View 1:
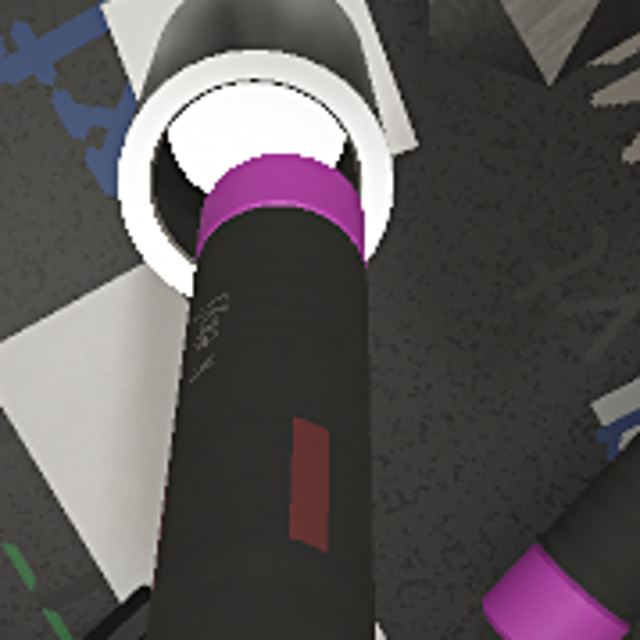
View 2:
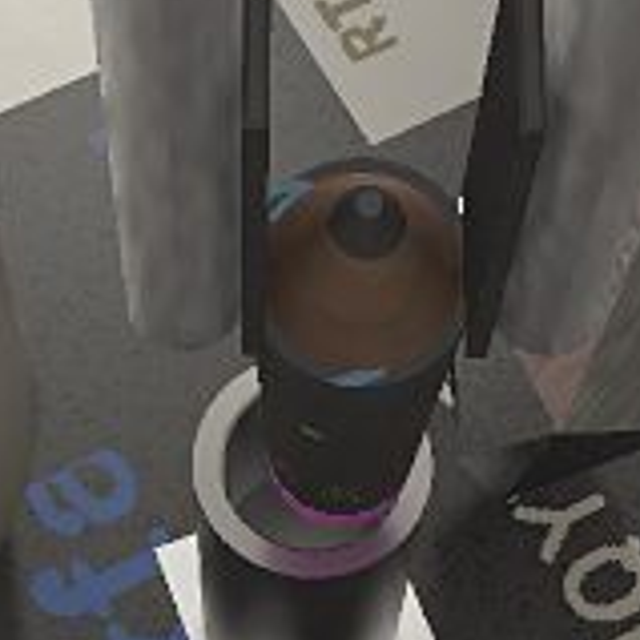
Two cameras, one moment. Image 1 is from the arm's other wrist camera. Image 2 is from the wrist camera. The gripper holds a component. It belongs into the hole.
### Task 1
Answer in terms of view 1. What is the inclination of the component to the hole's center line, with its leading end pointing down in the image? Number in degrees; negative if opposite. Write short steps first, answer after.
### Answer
Leading end at (283, 221)
50 mm back along its center line: (269, 473)
If it were straight, that would be at (285, 360)
The difference has a component of 117.9 px down in the image
At about 10.43 px/mm, that's 117.9 / 10.43 = 11.3 mm
Its back end leans asin(11.3 / 50) = 13° that way, so its leading end points up in the image
So: -13
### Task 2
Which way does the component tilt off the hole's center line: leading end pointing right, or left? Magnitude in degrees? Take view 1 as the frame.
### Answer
1° right
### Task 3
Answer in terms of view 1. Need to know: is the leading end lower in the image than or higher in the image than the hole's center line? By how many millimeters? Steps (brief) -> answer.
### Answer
Leading end at (283, 221), hole at (254, 183)
Gap along the axis ≈ 9.0 mm
Pushed straight in, it lands at (282, 202)
Its miss has a component of 17.7 px down in the image
Scale that way ≈ 8.26 px/mm
Offset = 17.7 / 8.26 = 2.1 mm
So: 2.1 mm lower
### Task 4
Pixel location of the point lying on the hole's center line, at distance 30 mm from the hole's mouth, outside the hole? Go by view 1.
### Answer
(251, 250)
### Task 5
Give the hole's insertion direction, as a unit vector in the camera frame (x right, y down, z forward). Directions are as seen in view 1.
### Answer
[0.16, -0.22, 0.96]
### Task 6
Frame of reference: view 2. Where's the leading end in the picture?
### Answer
(340, 455)
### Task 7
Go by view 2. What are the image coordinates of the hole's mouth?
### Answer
(312, 463)
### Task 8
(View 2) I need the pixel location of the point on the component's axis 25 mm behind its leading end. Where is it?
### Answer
(343, 429)
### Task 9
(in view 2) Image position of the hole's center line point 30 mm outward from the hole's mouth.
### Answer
(319, 378)
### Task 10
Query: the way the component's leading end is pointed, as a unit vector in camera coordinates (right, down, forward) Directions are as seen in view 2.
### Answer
[0.03, 0.11, 0.99]
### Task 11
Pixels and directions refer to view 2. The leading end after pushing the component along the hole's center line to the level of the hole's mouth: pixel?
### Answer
(337, 478)
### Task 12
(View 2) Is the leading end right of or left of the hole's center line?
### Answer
Right
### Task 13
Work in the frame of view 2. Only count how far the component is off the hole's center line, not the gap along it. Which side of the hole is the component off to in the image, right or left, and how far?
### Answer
Right, 3.5 mm
